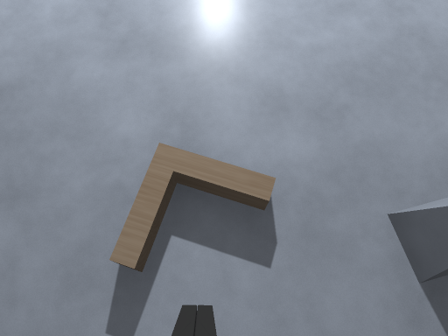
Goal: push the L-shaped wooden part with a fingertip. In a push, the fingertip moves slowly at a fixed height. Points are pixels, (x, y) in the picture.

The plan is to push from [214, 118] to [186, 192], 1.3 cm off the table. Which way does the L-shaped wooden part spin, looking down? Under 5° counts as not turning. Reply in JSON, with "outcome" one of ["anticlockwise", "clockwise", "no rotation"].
{"outcome": "no rotation"}
